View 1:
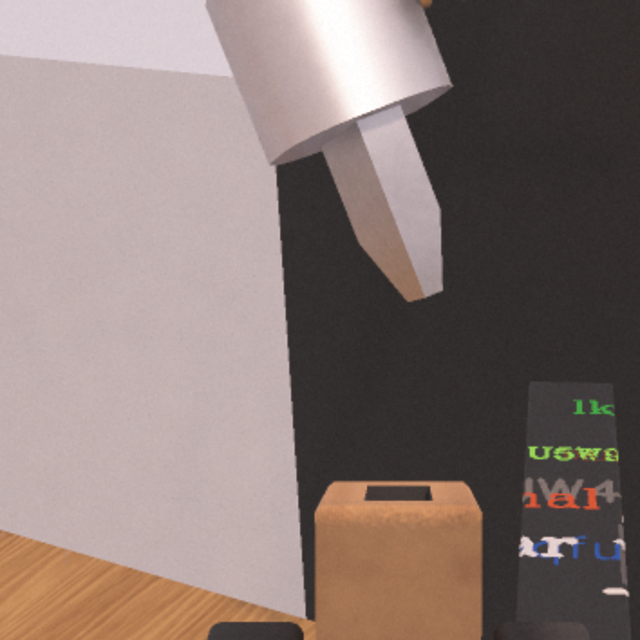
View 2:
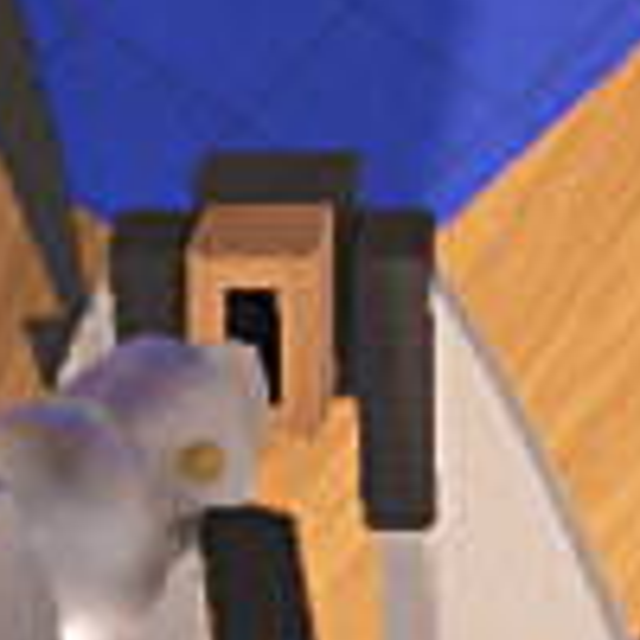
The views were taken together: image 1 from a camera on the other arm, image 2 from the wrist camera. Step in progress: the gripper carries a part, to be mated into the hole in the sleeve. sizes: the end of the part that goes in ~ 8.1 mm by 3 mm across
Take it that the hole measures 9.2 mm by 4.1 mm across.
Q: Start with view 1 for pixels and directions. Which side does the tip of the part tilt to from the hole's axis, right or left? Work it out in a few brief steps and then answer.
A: Tip at (425, 296)
10 mm back along its center line: (366, 146)
If it were straight, that would be at (425, 136)
The difference has a component of 58.6 px left
At about 15.94 px/mm, that's 58.6 / 15.94 = 3.7 mm
Its tail end leans asin(3.7 / 10) = 22° that way, so its tip points right
=> Right

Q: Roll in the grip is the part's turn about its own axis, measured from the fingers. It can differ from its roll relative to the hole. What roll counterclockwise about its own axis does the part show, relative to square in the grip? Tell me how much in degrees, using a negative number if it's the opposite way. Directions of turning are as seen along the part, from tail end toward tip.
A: 21

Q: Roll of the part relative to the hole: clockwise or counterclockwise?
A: Counterclockwise

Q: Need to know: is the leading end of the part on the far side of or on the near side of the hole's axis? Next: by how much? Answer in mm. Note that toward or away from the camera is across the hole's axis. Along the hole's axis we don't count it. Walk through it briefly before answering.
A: View 1: tip at (425, 296), hole at (398, 492)
View 2: tip at (254, 370), hole at (253, 348)
Let g be the gap along the axis, d the offset away from view 1's camera, and s the offset to the right in view 1
s ≈ 1.7 mm
In view 1 it looks 12.5 mm out along the axis: 0.99 g + 0.1 d = 12.5
In view 2 it looks 1.4 mm out along the axis: 0.35 g - 0.88 d - 0.32 s = 1.4
Solving: g = 12.4 mm, d = 2.7 mm
=> 2.7 mm to the far side

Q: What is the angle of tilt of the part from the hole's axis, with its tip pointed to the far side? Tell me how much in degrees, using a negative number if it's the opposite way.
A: 4
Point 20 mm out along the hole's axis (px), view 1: (398, 167)
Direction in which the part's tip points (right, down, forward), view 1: [0.37, 0.92, 0.16]
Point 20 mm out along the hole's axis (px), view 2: (216, 446)
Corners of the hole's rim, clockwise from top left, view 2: (224, 288), (279, 289), (281, 407), (227, 406)
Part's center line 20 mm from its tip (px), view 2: (103, 487)
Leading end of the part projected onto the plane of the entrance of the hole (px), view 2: (275, 314)
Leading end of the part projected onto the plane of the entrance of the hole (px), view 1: (424, 488)
